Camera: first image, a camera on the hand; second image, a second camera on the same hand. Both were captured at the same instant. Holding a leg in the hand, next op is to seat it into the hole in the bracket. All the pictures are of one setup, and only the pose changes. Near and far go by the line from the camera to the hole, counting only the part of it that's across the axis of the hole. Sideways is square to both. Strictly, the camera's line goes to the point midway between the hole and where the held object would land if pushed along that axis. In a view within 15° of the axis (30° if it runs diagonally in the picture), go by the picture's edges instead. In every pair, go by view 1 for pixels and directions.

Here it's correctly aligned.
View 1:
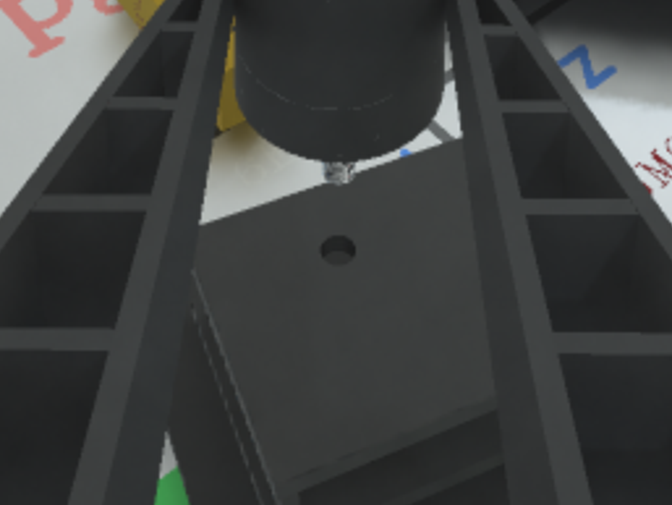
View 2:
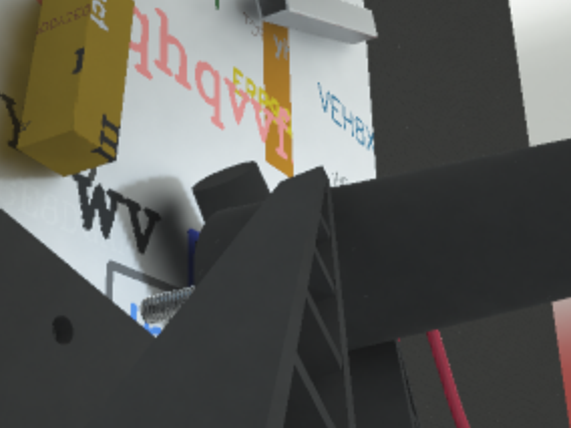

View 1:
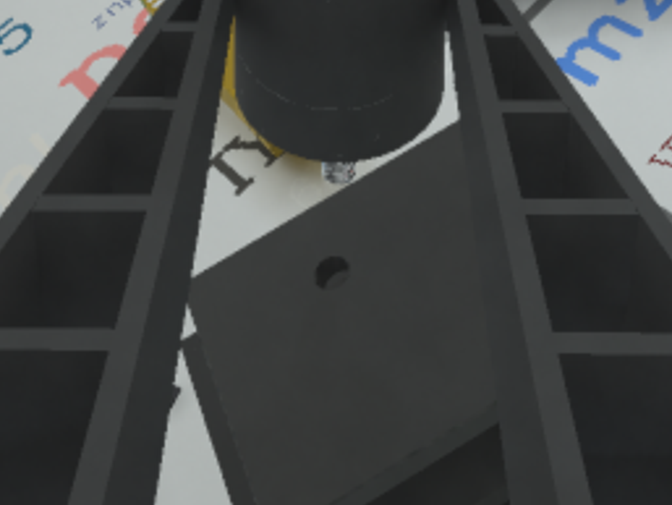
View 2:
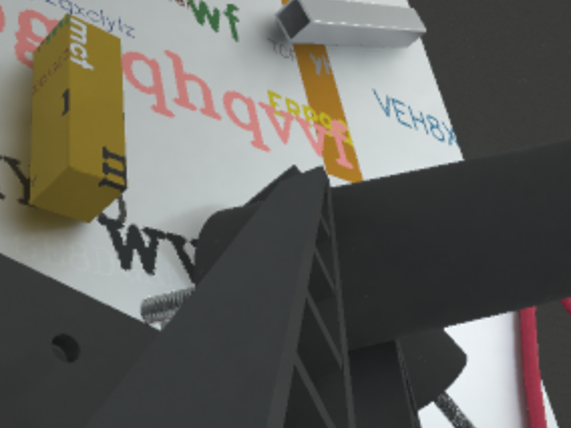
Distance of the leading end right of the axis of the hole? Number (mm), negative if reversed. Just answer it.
10
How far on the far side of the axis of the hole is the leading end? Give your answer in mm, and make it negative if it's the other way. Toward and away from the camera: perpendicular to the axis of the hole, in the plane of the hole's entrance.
6

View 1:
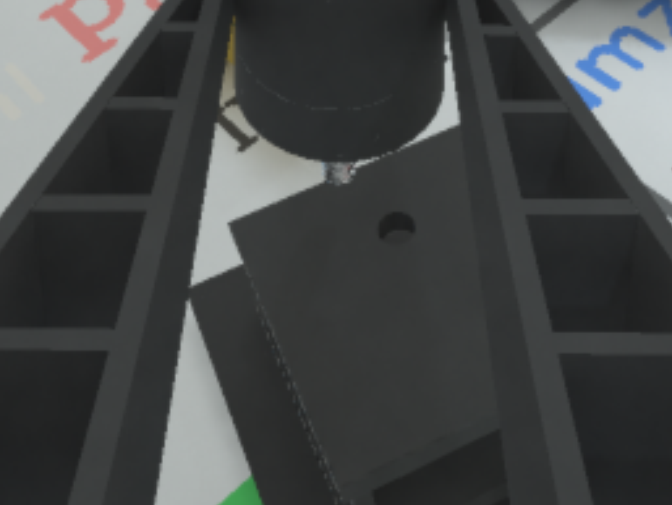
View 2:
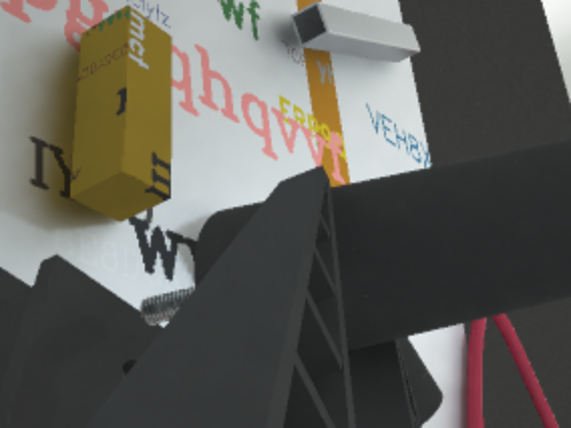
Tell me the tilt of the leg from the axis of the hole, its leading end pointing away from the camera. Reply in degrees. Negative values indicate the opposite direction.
2
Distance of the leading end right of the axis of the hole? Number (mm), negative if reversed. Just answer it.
-8
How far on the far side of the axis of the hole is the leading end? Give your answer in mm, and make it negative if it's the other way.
9

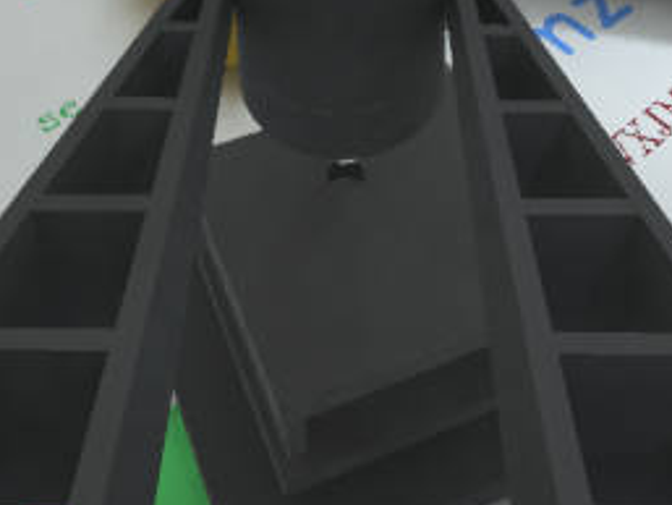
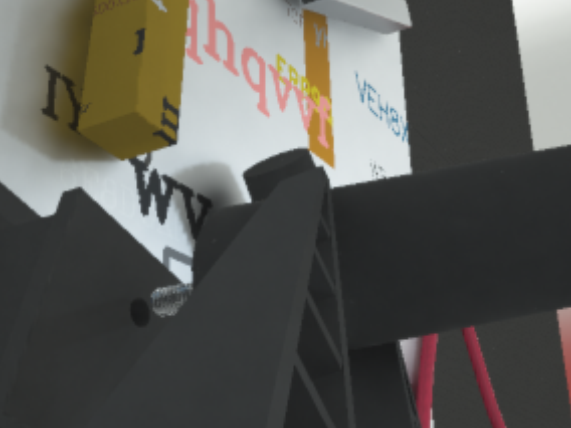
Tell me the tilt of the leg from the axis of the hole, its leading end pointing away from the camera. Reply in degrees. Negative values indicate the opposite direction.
6
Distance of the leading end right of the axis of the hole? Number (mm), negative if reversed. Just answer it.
0
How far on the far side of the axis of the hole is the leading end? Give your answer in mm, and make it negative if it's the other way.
2

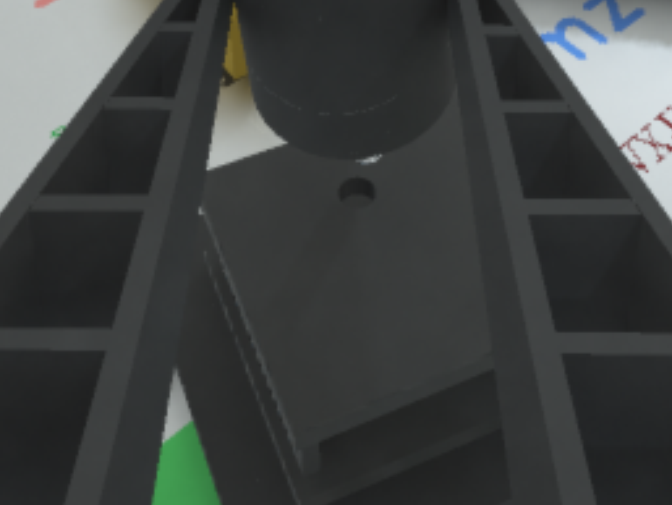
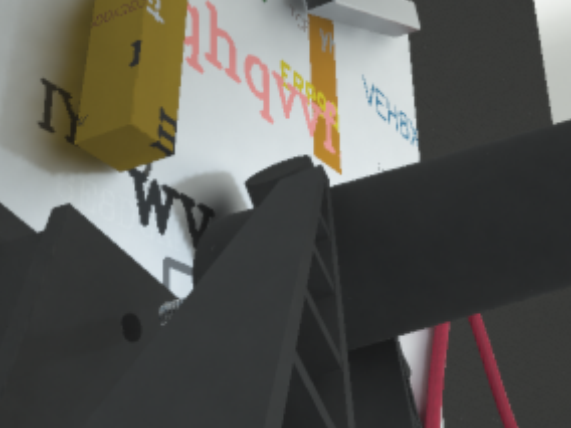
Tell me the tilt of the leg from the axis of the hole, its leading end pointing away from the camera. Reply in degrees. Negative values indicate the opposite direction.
5
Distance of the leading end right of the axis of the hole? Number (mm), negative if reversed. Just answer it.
2
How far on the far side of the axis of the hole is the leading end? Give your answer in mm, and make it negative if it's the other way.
4
